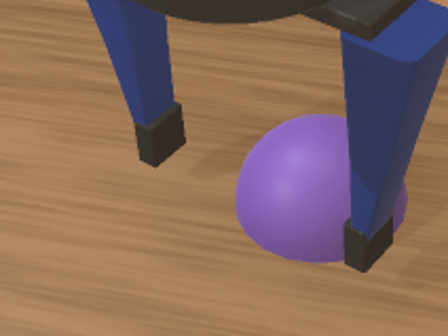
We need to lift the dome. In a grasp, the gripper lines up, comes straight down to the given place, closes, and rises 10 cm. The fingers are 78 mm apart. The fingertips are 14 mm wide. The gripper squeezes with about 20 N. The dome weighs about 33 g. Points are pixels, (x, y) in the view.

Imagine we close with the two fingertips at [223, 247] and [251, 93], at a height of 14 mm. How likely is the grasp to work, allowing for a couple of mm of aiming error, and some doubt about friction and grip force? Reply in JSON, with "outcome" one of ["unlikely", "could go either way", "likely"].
{"outcome": "unlikely"}
